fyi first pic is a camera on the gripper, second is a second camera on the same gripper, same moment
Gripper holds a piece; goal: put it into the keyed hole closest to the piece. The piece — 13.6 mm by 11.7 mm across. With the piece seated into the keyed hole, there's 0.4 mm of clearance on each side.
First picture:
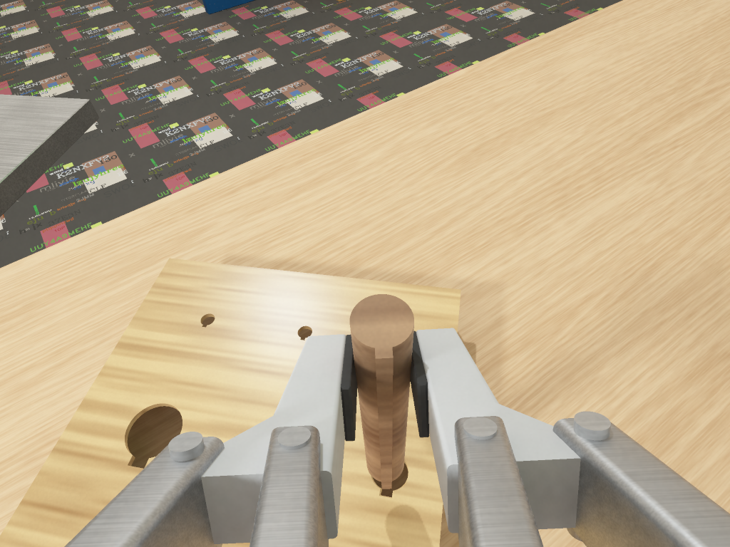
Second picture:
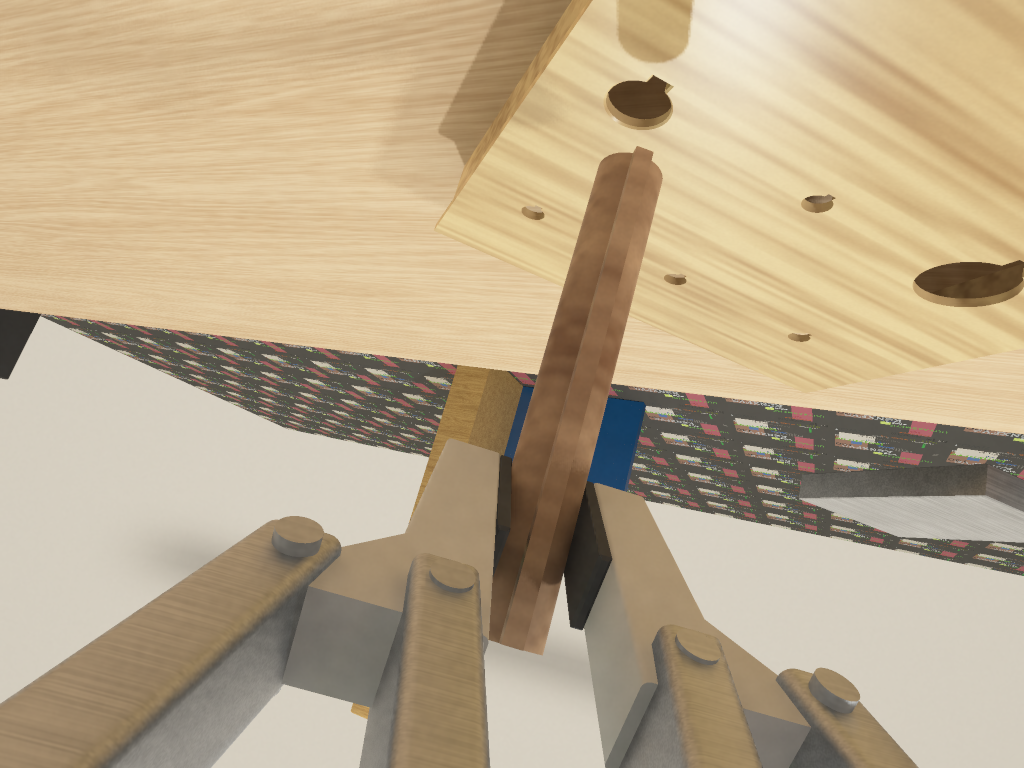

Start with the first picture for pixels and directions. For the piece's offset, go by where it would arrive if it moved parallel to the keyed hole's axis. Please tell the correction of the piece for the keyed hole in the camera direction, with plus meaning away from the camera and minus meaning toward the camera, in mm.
+3.0 mm
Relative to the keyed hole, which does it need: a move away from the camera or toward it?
away
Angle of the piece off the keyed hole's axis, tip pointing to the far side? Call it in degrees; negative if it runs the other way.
3
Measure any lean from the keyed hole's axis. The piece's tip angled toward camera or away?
away
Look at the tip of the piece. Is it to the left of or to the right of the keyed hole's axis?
Left
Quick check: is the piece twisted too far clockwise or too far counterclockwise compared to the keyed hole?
counterclockwise
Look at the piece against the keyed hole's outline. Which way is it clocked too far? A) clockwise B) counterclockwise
B
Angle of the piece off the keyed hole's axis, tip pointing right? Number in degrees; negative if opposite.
-1
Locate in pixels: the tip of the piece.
(385, 462)
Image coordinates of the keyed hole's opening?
(390, 471)
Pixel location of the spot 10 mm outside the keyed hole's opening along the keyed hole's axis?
(389, 460)
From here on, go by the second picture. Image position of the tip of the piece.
(630, 174)
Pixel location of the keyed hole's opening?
(637, 106)
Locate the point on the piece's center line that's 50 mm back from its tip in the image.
(559, 433)
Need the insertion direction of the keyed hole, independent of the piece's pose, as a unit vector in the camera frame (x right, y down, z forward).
[0.26, -0.93, 0.27]
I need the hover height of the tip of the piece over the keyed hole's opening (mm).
17.0 mm
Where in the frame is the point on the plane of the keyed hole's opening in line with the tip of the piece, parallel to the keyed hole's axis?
(649, 98)
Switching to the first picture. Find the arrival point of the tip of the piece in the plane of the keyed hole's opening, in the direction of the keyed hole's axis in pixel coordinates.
(386, 480)
